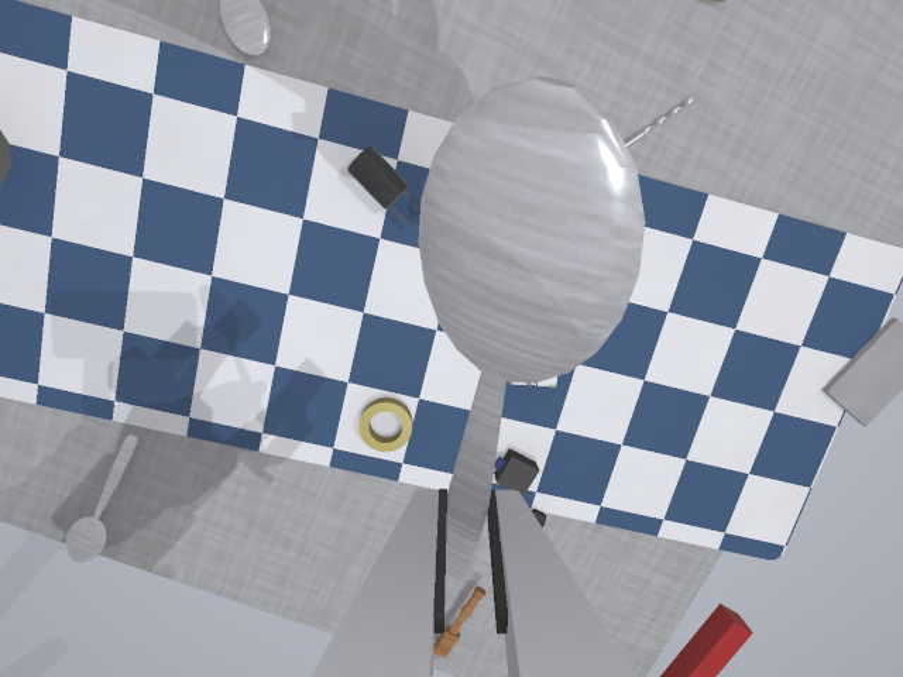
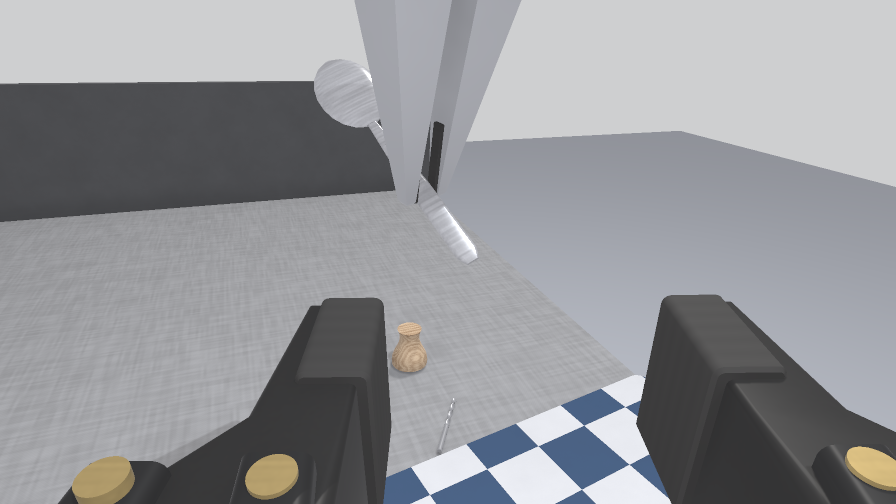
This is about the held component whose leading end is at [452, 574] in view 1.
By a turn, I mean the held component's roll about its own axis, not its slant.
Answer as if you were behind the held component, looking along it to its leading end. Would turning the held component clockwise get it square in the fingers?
No
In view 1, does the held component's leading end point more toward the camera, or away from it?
Away
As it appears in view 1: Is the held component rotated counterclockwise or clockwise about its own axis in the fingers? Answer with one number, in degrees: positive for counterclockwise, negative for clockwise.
-27
